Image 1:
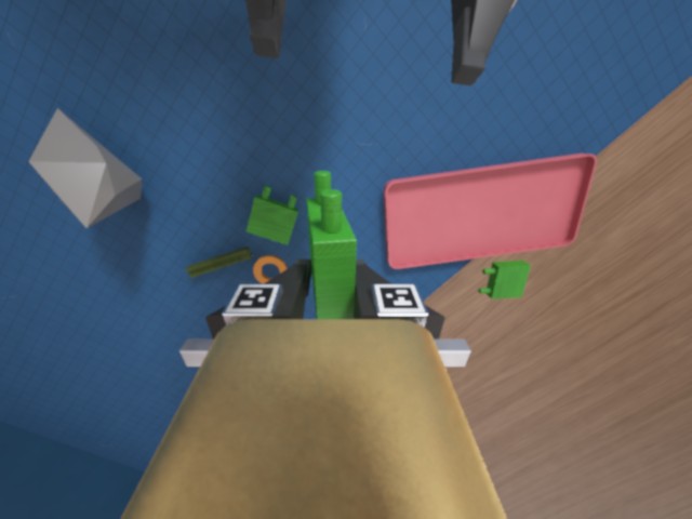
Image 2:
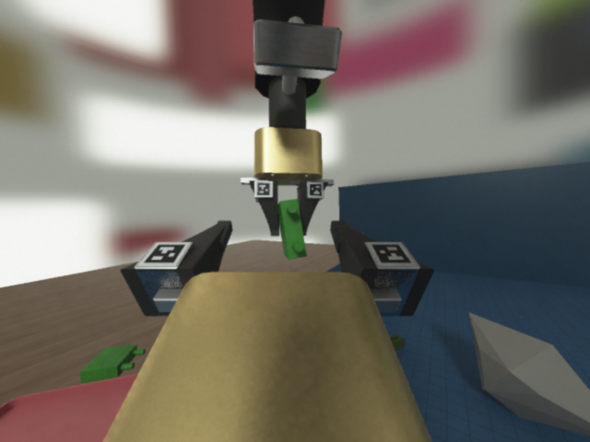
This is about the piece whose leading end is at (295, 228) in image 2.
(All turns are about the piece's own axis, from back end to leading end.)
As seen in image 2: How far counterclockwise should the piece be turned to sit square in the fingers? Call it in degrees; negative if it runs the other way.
-9

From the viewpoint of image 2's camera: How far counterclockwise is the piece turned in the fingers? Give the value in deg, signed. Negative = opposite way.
9

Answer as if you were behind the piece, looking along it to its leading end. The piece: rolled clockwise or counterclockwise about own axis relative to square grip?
Clockwise

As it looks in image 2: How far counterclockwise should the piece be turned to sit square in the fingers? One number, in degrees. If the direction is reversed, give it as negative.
-9

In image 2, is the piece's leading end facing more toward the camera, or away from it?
Toward
